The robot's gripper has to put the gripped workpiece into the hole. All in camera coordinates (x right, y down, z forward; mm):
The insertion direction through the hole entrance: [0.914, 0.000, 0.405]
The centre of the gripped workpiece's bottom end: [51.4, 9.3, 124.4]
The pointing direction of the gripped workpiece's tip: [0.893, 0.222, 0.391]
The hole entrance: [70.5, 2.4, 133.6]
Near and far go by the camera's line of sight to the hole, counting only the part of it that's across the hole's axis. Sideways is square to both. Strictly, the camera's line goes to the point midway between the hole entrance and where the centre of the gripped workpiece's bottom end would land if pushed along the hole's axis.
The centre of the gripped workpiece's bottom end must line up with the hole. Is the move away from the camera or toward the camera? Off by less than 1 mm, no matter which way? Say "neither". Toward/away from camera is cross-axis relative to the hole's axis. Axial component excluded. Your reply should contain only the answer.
neither

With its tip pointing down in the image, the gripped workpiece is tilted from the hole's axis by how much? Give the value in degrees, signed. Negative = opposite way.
12.8

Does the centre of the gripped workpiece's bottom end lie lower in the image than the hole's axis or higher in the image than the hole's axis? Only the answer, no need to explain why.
lower
